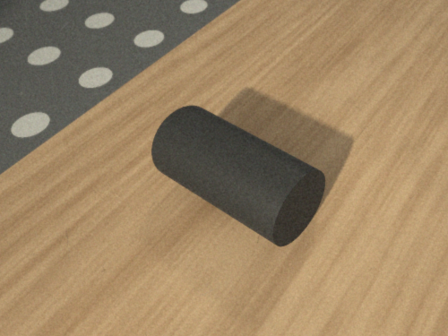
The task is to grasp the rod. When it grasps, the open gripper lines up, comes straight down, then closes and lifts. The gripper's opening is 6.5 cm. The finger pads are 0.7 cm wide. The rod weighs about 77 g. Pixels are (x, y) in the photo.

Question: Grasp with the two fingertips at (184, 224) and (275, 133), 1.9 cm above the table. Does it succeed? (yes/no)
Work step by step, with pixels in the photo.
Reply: Way in: clear.
The fingers overlap it by 2.0 cm from their tips.
Width at the pads: 3.8 cm
Once gripped, the pads press on it head-on.
Weight: about 77 g
Center of mass: (239, 173), 0.2 cm horizontally from the middle of where it's gripped
The pads can hold that.
Answer: yes
